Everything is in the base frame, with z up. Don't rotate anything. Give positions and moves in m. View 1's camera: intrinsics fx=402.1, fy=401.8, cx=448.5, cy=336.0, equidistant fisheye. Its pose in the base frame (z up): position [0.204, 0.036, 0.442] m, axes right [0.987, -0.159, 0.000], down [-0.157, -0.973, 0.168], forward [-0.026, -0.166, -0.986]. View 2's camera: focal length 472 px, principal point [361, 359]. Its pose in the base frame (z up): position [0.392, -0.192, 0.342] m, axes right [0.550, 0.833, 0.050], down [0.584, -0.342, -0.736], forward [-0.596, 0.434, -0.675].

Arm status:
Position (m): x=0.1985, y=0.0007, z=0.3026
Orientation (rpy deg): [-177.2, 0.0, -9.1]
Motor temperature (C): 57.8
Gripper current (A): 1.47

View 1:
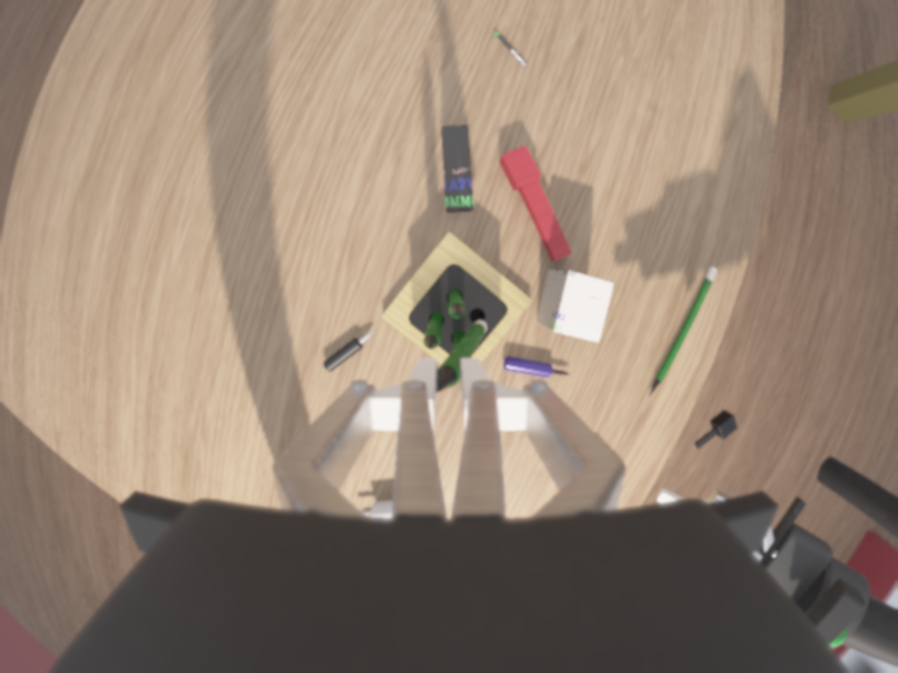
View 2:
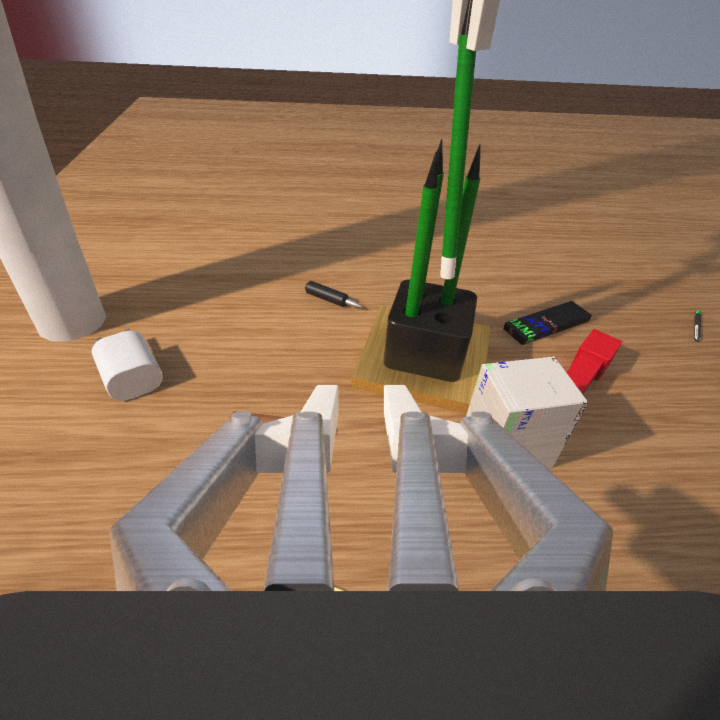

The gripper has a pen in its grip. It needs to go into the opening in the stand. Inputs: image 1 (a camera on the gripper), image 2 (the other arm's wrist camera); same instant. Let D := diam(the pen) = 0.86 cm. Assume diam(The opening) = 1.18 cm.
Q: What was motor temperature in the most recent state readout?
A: 57.8 C

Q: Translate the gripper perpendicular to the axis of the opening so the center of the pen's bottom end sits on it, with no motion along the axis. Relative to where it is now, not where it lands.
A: x=0.0007, y=0.0032, z=0.0000
